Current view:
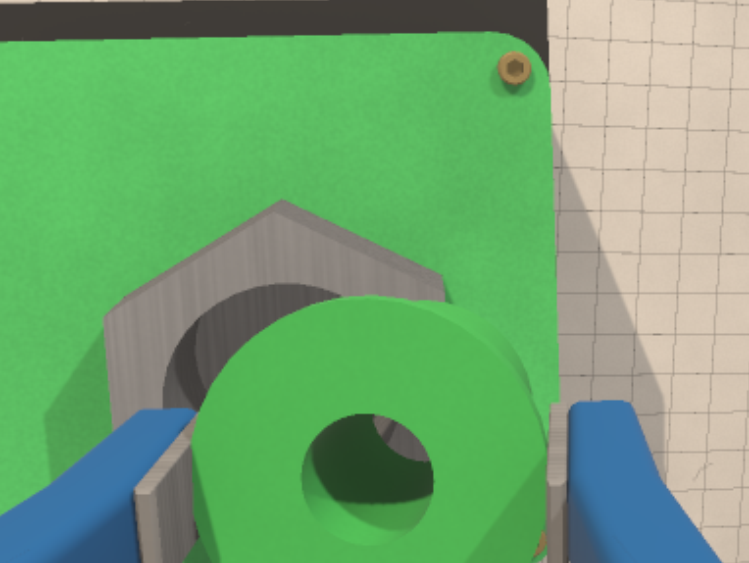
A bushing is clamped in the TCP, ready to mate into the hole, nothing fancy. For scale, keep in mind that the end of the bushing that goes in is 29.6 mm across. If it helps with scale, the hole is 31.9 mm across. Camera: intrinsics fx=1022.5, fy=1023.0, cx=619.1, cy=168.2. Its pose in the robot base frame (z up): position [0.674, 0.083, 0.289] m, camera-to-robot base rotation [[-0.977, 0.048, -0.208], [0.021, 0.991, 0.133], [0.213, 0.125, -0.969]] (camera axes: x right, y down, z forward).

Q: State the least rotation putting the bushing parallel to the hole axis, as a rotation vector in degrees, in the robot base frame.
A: [-5, -15, 0]

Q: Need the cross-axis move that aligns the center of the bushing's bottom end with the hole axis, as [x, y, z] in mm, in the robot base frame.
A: [18.8, -0.9, 0.0]

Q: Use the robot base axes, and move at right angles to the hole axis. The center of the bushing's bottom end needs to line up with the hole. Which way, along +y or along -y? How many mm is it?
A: -y, 1 mm

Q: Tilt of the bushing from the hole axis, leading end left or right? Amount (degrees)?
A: right, 15°

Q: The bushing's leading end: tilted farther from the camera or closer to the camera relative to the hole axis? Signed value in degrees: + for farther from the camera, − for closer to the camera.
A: +2

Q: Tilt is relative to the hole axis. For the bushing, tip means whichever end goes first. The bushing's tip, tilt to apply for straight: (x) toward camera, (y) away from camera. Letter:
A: x

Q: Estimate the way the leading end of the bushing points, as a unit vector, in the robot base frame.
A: [-0.25, 0.08, -0.96]

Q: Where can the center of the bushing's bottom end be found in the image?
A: x=425, y=408

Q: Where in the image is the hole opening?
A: x=285, y=395

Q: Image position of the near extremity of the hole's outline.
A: x=297, y=283

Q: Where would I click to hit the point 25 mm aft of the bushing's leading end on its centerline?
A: x=372, y=473

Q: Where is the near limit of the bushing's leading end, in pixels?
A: x=438, y=301

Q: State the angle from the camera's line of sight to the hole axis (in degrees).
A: 20°

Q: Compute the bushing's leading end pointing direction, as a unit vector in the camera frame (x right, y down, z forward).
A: [0.04, -0.06, 1.00]

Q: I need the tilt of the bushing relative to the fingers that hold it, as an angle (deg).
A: 10°

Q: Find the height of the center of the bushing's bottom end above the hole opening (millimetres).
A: 8 mm

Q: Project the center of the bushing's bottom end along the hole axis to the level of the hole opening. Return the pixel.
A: x=423, y=388

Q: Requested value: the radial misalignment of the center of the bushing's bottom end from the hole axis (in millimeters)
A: 19 mm
